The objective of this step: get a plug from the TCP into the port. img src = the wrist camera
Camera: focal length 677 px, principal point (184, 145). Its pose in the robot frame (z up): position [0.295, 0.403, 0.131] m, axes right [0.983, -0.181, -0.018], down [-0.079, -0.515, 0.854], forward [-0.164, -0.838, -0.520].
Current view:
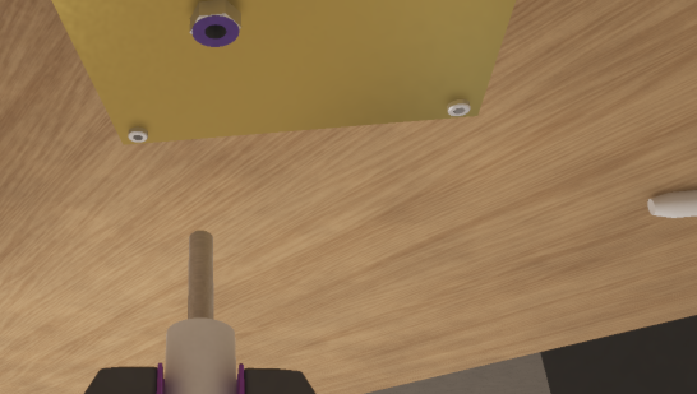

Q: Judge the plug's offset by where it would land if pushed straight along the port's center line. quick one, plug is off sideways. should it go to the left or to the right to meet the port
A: to the right
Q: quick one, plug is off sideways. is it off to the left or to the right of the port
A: to the left
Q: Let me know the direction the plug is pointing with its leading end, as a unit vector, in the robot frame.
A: [-0.03, -0.18, -0.98]
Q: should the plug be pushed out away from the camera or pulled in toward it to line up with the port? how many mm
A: pushed out away from the camera, 1 mm
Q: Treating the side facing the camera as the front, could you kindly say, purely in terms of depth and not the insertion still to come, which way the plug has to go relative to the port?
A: Toward the back
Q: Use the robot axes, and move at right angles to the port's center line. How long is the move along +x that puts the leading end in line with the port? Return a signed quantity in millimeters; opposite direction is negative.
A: 3
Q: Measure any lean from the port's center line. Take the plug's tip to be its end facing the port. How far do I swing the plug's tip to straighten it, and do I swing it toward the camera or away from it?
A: 11°, toward the camera
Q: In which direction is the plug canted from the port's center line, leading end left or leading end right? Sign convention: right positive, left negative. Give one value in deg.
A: 0
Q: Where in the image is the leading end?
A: (201, 234)
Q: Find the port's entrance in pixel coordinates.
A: (215, 31)
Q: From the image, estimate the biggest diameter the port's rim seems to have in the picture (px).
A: 22 px
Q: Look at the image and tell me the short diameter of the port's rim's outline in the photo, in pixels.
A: 14 px
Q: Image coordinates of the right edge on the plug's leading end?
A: (209, 234)
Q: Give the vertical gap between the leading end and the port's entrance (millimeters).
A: 45 mm
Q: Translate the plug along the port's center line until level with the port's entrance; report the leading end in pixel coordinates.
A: (202, 28)
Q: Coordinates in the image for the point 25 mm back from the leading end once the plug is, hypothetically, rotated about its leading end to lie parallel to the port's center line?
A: (200, 390)
